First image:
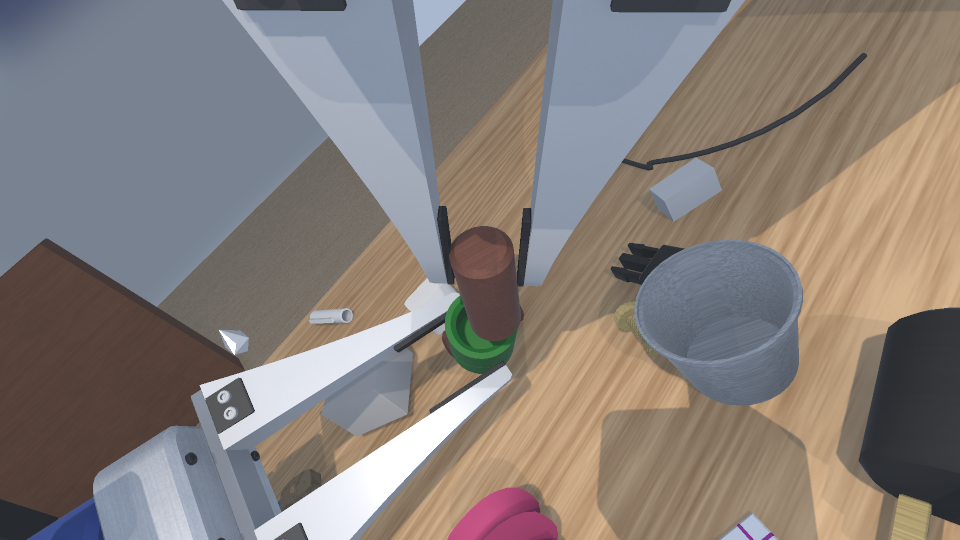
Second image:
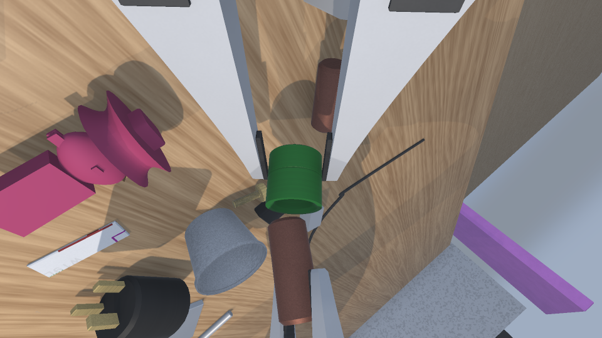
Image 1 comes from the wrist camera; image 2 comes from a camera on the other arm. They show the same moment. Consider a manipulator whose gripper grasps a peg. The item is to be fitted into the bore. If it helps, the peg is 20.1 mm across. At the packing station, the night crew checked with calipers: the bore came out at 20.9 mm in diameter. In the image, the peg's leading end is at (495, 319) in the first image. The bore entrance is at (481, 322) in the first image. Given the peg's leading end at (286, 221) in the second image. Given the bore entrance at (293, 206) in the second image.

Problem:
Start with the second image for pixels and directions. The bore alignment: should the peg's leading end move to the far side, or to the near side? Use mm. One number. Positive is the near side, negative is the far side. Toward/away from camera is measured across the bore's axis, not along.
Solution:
4.4

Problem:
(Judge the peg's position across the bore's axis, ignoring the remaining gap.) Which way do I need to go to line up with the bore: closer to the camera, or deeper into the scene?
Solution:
Closer to the camera.

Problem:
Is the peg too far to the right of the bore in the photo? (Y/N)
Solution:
N

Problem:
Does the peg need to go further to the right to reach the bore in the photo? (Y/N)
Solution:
Y

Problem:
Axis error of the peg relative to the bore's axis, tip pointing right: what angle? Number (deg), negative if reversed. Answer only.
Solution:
-11

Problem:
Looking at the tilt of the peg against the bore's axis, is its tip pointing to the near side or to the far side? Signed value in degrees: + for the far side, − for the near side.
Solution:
1

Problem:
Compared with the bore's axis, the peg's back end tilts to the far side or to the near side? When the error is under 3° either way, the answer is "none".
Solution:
none
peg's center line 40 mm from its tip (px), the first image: (483, 262)
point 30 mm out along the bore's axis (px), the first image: (480, 295)
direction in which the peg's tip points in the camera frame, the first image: [0.12, 0.55, 0.83]
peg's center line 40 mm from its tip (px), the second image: (298, 303)
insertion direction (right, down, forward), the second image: [0.03, -0.91, 0.41]
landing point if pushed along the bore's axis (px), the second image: (286, 208)
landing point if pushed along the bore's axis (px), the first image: (495, 324)

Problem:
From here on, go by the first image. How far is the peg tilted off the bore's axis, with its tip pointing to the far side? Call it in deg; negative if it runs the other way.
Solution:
-9

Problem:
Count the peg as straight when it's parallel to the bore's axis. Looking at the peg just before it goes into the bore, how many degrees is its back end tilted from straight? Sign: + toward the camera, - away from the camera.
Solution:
-9°

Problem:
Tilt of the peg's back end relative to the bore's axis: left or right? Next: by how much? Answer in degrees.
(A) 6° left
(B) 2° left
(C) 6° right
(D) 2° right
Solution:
A

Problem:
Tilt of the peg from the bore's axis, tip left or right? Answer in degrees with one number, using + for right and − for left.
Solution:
6
